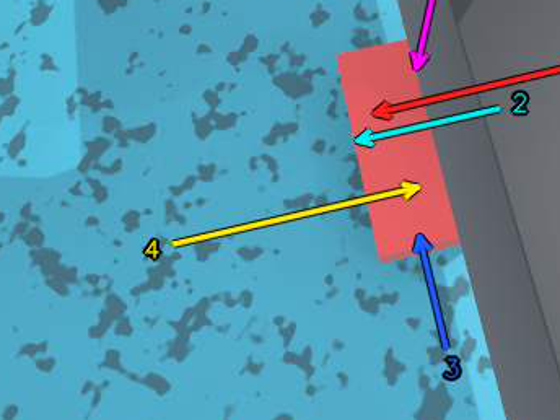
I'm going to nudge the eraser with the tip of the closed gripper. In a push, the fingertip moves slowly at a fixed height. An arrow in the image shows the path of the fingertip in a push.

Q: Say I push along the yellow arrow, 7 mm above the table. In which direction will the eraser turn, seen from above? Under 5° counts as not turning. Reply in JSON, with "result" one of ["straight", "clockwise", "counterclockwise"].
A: {"result": "counterclockwise"}

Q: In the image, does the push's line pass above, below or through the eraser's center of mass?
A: Below it

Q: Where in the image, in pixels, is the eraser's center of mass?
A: (398, 147)

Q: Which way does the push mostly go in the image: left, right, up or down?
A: right

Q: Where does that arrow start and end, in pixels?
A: From (174, 244) to (417, 187)
